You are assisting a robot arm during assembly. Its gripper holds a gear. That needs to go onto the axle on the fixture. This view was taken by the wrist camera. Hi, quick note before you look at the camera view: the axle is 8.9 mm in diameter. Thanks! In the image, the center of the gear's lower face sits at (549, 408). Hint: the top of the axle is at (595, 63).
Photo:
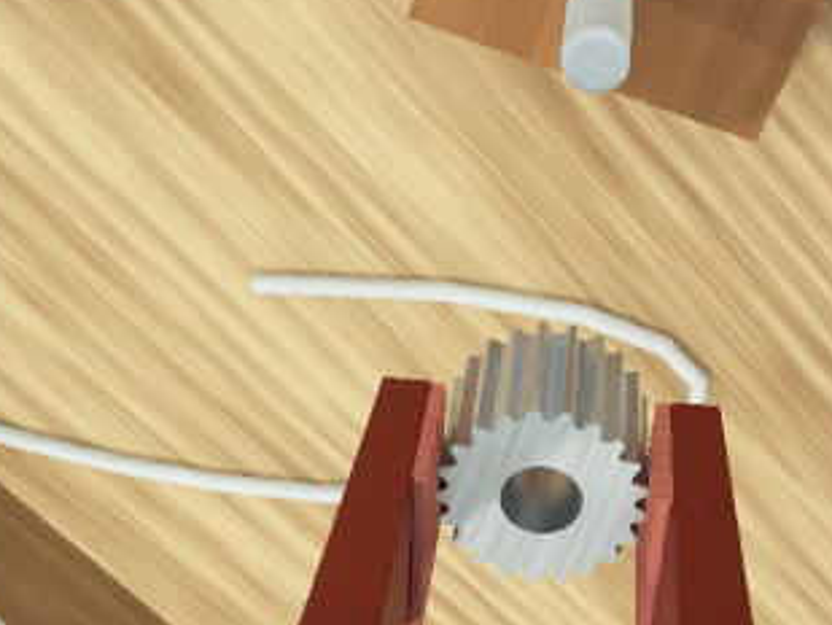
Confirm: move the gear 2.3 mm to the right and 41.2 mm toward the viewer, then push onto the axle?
Yes. It's already straight, so go ahead.

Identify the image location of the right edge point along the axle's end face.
(620, 65)

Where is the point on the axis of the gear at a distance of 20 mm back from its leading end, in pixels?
(541, 496)

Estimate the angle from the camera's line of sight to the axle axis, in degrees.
20°

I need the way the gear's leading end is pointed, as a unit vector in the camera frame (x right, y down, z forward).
[0.09, -0.56, 0.82]

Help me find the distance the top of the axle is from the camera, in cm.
20.3 cm

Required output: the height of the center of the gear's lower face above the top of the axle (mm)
16.9 mm

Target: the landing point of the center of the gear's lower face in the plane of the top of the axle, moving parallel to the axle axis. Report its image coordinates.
(555, 344)

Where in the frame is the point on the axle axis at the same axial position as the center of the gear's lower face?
(591, 115)

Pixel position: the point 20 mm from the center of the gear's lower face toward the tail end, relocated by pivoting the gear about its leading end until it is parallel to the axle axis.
(541, 496)
